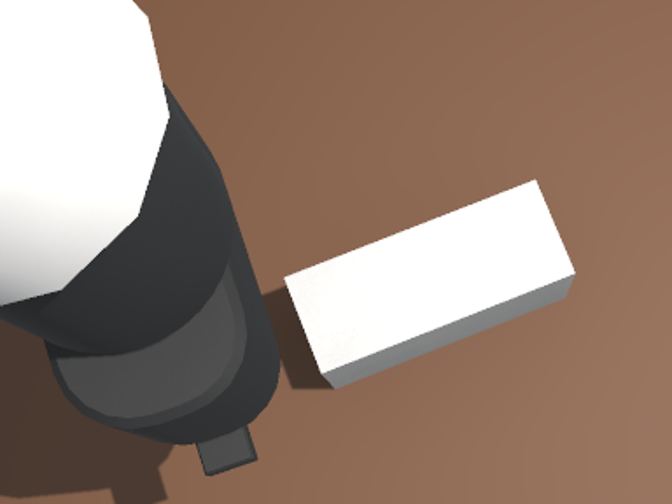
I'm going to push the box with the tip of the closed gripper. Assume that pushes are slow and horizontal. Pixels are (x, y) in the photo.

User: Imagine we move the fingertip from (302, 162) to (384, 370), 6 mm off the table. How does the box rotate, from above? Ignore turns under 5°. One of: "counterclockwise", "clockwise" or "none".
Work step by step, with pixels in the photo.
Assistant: In the photo, it goes mostly down.
The center of mass is at (431, 288). Projected to the push's height, it's at (432, 295).
The push's line passes left of the center of mass.
Pushing down, left of the center of mass, turns it counterclockwise.
Answer: counterclockwise
